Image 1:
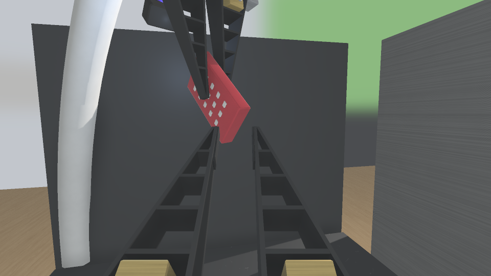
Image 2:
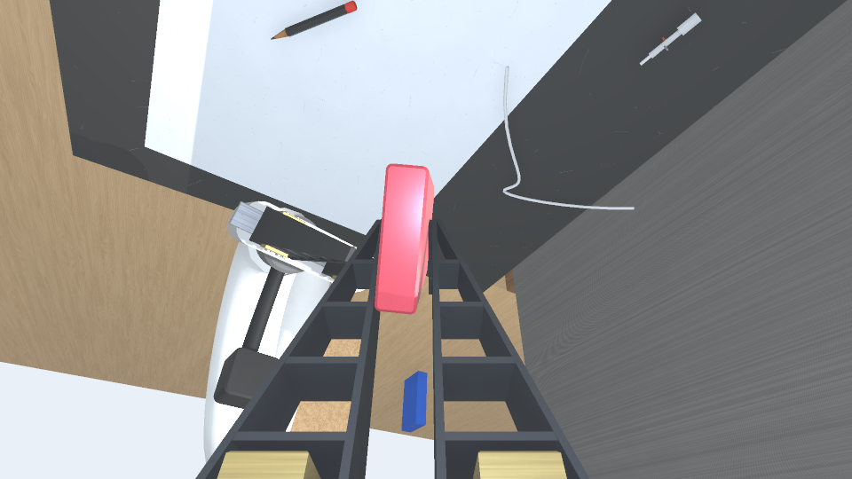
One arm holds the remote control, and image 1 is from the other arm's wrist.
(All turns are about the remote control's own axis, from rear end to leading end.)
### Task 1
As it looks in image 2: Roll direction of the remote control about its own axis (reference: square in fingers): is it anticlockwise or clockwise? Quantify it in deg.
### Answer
5° clockwise

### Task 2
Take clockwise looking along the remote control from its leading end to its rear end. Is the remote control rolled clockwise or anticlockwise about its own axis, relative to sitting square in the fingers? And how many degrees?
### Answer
5° anticlockwise

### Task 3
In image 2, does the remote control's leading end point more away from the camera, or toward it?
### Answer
away
